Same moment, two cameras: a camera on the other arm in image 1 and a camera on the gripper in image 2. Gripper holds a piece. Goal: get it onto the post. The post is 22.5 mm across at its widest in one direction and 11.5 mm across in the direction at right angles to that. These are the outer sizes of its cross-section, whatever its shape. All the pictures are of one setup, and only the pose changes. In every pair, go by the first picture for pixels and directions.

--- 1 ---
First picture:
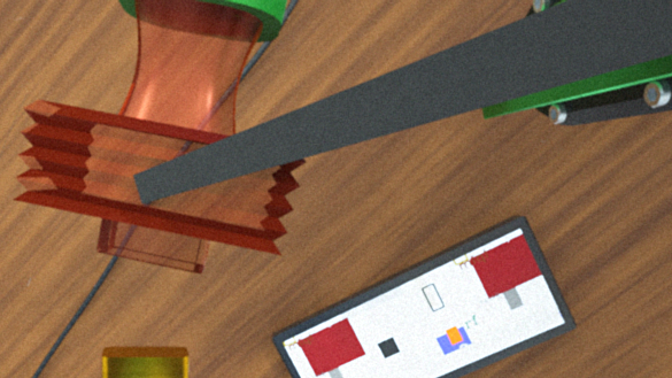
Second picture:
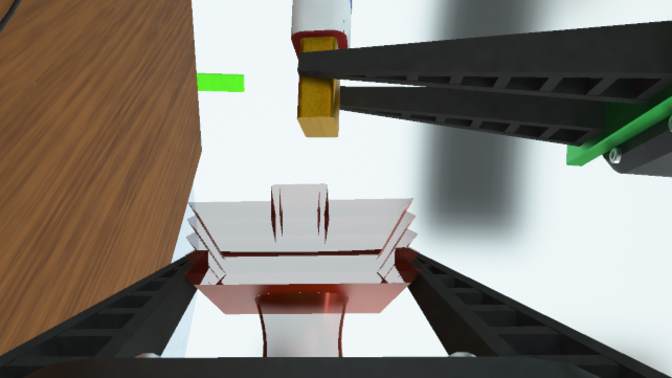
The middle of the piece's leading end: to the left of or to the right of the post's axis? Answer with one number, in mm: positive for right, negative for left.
2
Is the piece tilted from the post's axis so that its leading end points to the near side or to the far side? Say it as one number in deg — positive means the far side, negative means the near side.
5
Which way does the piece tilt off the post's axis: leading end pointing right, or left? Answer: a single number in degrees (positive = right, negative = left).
-11
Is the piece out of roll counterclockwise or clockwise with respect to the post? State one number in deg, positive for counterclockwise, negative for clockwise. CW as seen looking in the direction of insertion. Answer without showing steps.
-8

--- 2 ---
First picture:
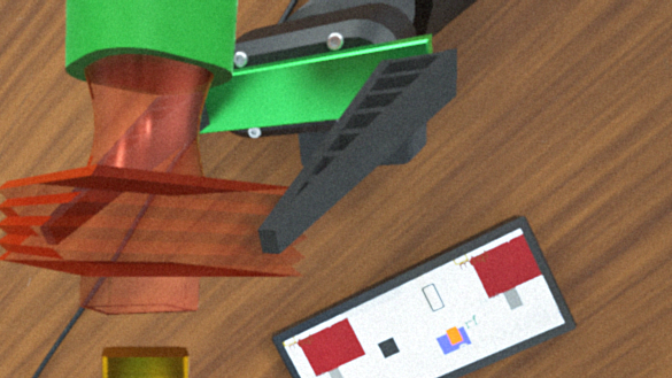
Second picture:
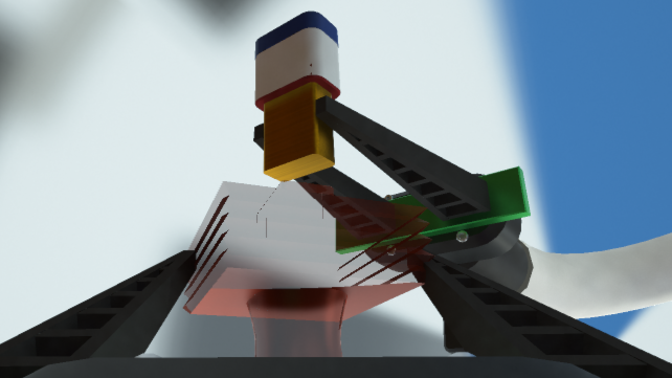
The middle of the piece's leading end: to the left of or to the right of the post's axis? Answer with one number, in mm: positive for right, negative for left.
-2
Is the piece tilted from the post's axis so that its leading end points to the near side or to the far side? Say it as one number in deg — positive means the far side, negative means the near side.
-2
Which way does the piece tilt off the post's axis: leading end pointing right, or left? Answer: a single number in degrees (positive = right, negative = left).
-2
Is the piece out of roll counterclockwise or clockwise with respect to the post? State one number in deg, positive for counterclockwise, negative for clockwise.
32
